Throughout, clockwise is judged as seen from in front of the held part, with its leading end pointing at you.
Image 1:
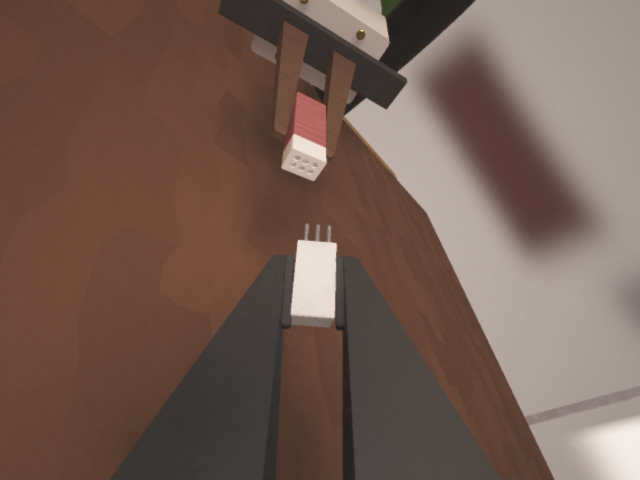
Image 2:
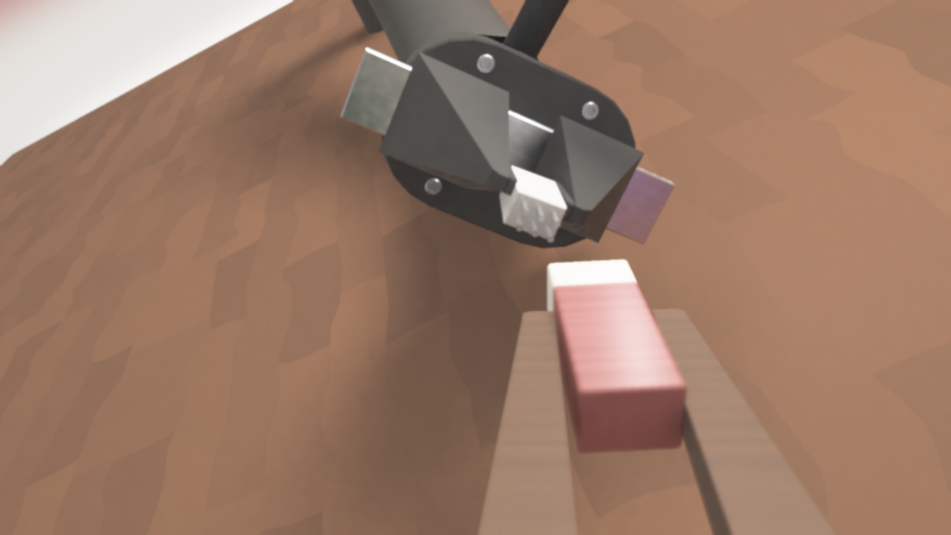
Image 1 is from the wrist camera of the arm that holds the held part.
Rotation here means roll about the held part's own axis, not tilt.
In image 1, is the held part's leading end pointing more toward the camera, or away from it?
Away
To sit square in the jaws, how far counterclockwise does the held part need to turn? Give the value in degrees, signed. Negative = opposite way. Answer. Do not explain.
-3
